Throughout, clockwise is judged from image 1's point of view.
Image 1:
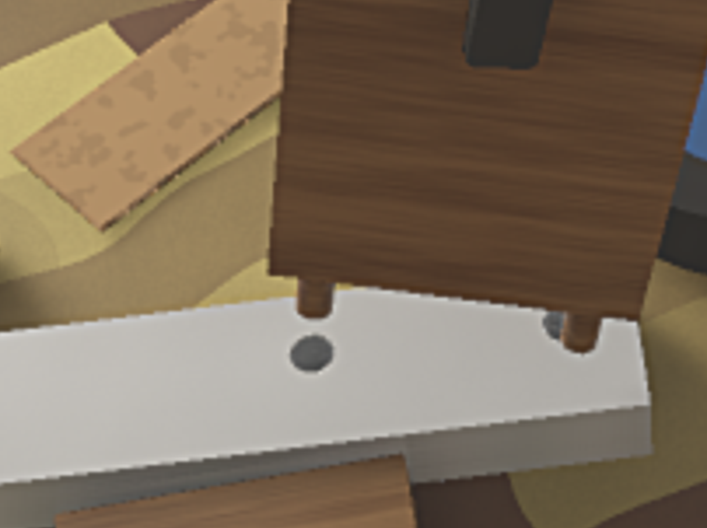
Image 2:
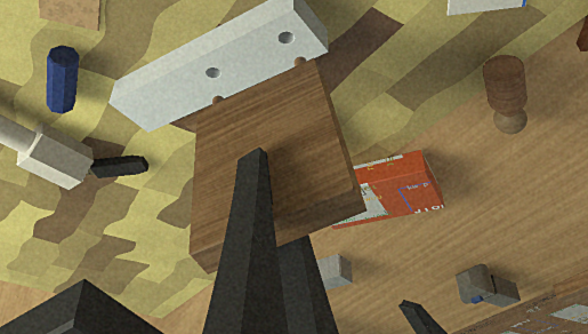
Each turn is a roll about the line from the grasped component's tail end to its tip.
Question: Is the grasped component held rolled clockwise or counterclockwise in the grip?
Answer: clockwise
